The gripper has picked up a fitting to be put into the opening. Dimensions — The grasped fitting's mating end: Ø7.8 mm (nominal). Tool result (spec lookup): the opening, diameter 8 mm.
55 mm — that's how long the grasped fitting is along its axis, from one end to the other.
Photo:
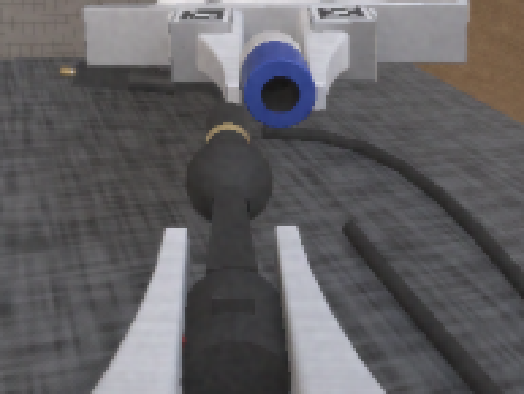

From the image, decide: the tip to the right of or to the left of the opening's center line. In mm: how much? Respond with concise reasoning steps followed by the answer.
Tip at (227, 118), opening at (280, 94)
Gap along the axis ≈ 8.5 mm
Pushed straight in, it lands at (226, 102)
Its miss has a component of 54.3 px to the left
Scale that way ≈ 4.89 px/mm
Offset = 54.3 / 4.89 = 11.1 mm
Answer: left, 11.1 mm

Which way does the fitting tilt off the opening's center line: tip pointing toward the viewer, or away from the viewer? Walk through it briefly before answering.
If it were straight, the fitting would be seen about 22° from end-on
It's seen about 31° from end-on
Its rear end leans 31 - 22 = 9° away from the viewer, so its tip points toward the viewer
Answer: toward

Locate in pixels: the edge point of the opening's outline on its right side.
(299, 91)

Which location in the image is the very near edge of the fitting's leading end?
(224, 100)

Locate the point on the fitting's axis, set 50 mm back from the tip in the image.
(234, 343)

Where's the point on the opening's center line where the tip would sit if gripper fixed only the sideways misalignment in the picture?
(284, 110)
